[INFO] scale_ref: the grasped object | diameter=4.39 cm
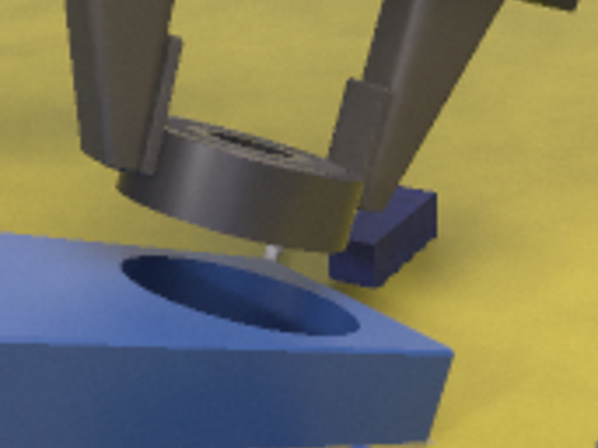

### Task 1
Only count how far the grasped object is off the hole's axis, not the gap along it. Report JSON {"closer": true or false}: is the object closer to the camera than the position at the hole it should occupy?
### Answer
{"closer": false}
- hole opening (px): (241,293)
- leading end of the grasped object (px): (232,216)
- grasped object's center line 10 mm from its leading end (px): (245,163)
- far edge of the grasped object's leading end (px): (237,201)
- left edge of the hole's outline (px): (121,262)
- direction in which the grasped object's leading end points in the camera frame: [-0.27, 0.92, 0.27]
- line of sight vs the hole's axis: 77.7 degrees
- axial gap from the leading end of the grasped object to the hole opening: 11.6 mm
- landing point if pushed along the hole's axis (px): (217,275)
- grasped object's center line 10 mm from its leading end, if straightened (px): (245,163)
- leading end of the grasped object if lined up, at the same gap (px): (257,232)
